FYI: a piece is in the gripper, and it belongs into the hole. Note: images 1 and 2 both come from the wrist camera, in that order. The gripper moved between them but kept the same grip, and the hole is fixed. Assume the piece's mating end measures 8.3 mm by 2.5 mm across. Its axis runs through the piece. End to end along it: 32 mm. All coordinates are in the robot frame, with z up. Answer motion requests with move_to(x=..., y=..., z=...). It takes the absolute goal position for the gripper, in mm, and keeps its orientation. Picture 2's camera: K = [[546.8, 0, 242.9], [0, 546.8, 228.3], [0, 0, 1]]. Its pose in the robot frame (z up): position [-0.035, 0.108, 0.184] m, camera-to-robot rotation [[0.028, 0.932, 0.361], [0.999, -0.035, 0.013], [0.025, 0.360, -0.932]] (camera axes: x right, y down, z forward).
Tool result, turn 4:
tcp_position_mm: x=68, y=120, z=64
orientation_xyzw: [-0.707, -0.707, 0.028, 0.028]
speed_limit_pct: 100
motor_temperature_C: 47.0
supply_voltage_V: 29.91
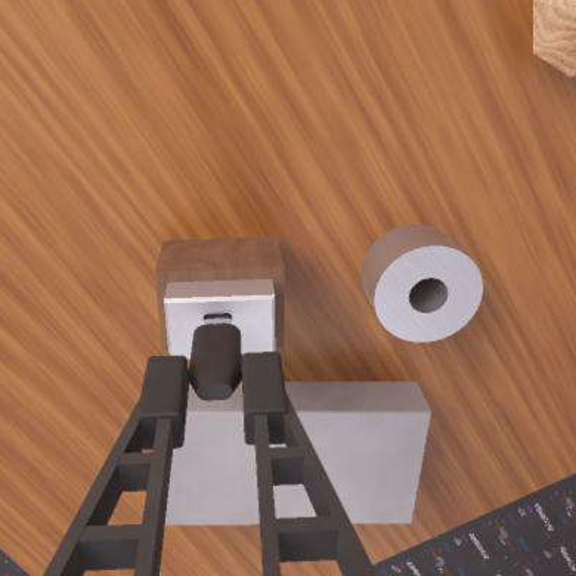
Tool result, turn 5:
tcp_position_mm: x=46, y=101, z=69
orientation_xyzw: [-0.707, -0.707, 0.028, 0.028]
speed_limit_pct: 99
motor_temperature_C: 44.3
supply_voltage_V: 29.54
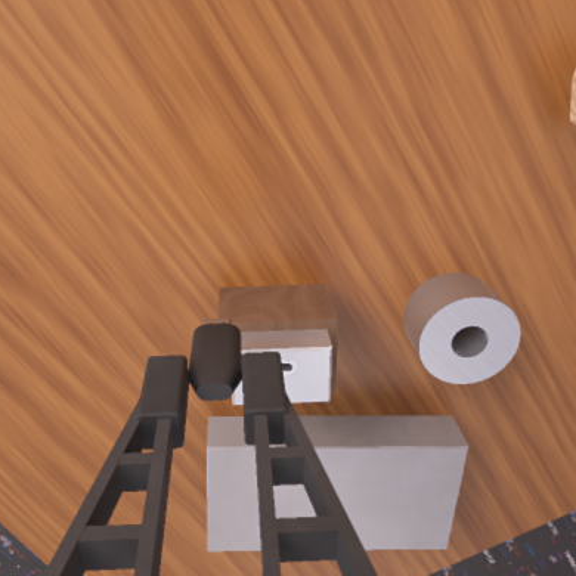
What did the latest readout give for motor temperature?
44.3 C

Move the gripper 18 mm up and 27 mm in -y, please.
move_to(x=46, y=74, z=87)
